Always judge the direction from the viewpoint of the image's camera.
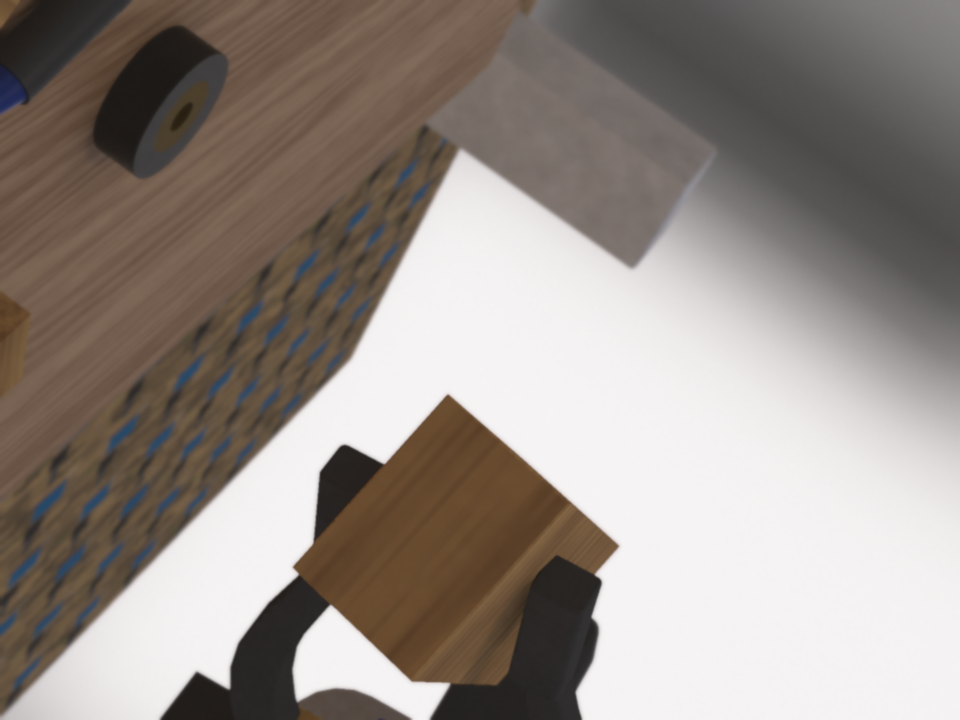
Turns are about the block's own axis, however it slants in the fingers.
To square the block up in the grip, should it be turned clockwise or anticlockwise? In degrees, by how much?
14° anticlockwise

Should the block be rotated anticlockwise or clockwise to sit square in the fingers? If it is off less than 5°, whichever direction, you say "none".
anticlockwise
